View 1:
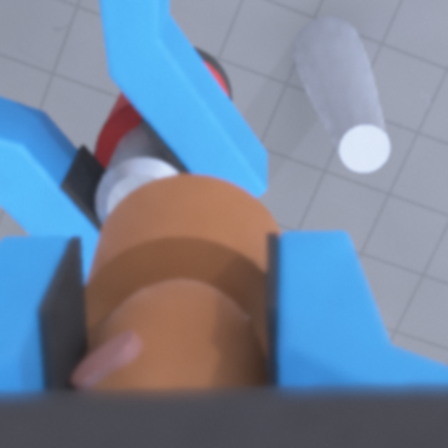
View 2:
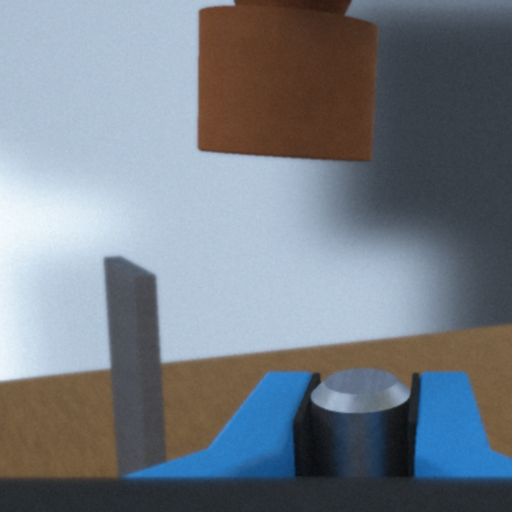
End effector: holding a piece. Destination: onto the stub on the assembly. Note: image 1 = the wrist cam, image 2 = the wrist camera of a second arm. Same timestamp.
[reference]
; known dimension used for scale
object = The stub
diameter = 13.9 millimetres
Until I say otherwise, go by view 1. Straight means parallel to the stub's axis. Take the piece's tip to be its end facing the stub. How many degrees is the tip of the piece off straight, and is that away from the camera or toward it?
6°, toward the camera

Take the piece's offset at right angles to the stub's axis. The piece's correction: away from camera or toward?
Away from the camera.

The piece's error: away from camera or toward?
Toward the camera.

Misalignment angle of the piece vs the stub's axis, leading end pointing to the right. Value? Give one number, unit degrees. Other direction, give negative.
-2

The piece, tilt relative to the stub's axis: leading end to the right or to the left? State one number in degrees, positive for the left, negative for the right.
2

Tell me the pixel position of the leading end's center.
(191, 259)

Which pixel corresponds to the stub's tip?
(142, 207)

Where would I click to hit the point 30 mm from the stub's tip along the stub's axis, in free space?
(117, 285)

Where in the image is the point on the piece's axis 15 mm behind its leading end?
(183, 322)

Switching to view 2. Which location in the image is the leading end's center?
(286, 156)

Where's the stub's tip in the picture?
(360, 380)

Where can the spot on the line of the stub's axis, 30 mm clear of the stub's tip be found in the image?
(354, 162)

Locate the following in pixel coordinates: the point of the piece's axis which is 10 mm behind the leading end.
(288, 77)

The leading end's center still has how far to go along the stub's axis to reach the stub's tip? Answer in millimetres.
30.5 mm

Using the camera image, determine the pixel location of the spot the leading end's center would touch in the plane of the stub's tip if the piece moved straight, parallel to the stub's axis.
(297, 373)

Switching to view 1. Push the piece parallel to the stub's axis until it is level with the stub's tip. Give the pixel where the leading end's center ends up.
(205, 184)

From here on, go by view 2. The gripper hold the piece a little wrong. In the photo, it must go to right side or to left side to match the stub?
Right side

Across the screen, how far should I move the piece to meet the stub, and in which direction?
8.8 mm to the right
